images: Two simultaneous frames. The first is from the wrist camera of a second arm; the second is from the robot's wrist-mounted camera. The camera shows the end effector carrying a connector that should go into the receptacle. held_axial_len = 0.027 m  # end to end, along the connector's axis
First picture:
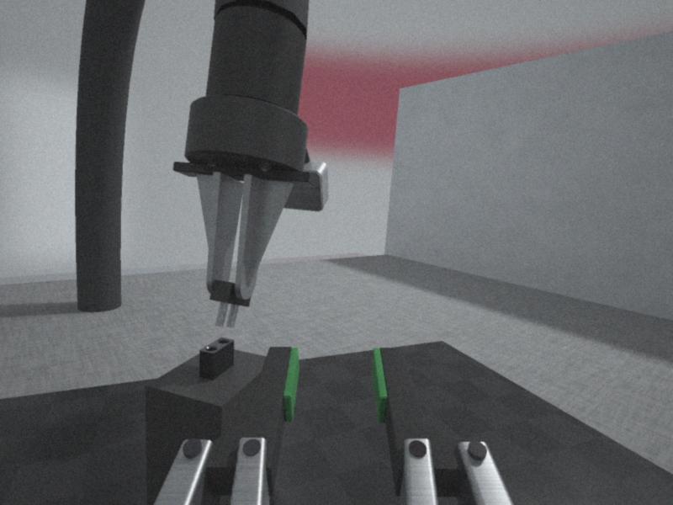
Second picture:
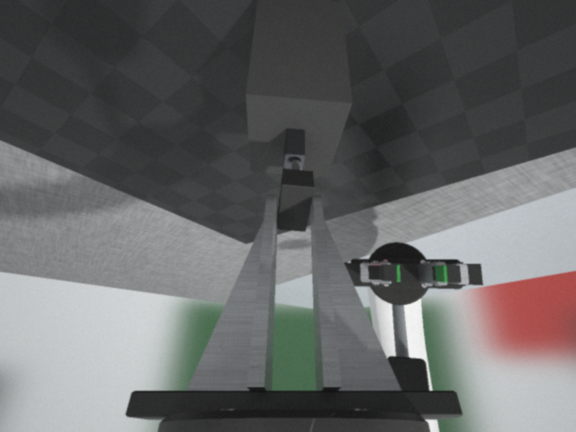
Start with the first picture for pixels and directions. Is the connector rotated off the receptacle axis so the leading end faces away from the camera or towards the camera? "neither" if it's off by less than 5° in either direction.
towards

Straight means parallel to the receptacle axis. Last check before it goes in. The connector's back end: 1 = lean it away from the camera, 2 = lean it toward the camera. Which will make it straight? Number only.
2

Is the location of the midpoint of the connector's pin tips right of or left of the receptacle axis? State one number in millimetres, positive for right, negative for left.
+3.9

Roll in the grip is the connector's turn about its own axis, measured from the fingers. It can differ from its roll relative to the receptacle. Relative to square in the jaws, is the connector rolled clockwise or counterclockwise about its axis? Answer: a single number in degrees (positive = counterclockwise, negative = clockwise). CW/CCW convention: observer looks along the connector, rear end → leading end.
-7

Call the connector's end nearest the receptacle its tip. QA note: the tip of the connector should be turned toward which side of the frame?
Right

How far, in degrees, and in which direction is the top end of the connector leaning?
11° to the right

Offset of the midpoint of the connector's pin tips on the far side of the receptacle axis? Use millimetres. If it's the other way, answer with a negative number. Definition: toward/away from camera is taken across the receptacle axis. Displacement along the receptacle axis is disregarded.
+5.7
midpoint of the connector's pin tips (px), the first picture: (224, 326)
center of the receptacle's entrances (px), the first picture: (217, 344)
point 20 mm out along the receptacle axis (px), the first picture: (218, 313)
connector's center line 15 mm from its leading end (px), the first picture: (230, 302)
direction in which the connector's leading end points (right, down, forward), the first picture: [-0.17, 0.96, -0.21]
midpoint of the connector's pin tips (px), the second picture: (294, 174)
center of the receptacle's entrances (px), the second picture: (293, 167)
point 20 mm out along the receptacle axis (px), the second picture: (292, 201)
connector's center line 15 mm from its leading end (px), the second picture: (294, 193)
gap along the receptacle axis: 9.1 mm
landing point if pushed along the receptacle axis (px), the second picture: (294, 159)
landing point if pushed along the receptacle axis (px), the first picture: (224, 340)

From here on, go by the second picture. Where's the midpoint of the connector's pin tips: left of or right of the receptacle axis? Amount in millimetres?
0.5 mm right
